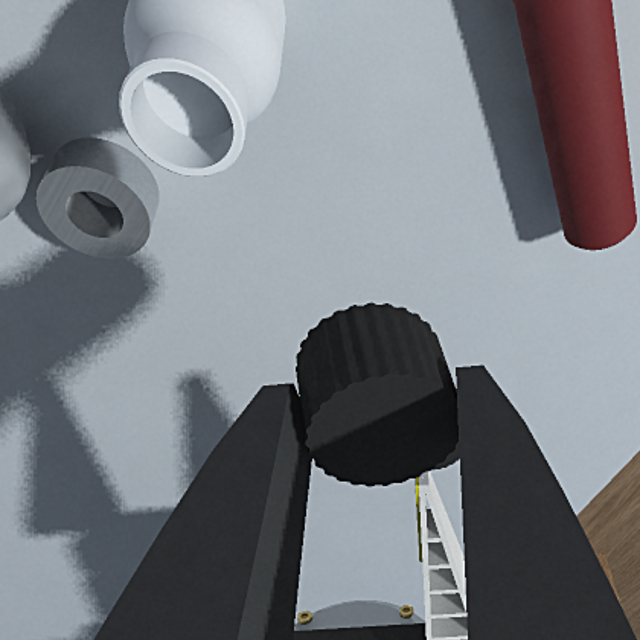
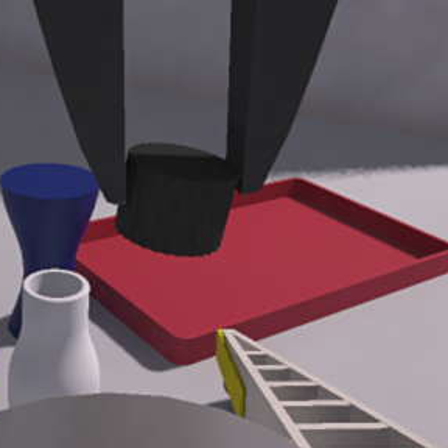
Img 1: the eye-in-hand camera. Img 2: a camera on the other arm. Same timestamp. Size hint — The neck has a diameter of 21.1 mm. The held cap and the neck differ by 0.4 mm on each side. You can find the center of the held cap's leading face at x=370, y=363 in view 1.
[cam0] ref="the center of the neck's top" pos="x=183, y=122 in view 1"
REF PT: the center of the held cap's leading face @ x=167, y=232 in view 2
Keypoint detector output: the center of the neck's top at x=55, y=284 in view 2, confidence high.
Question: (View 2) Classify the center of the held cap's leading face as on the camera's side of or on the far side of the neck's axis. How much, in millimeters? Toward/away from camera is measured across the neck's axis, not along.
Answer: camera's side, 30.1 mm

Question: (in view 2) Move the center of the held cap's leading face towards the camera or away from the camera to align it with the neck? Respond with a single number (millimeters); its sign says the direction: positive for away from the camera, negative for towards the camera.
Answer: 30.1

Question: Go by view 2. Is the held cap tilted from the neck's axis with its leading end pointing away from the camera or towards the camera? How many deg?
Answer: towards, 1 deg

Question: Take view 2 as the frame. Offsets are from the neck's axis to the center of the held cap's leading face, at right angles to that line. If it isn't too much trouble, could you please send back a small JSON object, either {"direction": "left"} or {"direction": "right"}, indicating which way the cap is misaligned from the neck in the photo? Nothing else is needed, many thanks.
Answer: {"direction": "right"}

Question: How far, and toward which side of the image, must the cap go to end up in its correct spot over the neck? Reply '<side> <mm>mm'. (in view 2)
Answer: left 30.7mm

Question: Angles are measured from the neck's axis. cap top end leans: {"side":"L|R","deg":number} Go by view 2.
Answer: {"side":"R","deg":7}

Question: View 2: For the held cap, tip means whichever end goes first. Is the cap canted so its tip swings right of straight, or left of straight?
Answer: Left
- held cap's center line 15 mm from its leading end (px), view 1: x=383, y=418
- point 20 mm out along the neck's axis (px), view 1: x=166, y=176
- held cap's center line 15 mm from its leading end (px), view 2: x=180, y=177
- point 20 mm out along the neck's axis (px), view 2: x=57, y=226
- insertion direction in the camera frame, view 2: [-0.05, 0.88, 0.47]
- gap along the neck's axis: 33.7 mm
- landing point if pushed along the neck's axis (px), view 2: x=156, y=342
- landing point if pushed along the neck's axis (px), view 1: x=364, y=262
